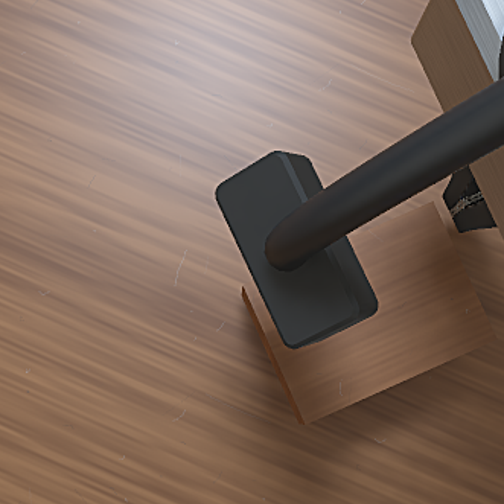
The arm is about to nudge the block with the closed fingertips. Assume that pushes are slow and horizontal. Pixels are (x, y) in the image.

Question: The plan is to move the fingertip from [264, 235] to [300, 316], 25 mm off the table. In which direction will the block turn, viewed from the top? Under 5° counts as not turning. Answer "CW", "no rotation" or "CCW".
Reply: CCW
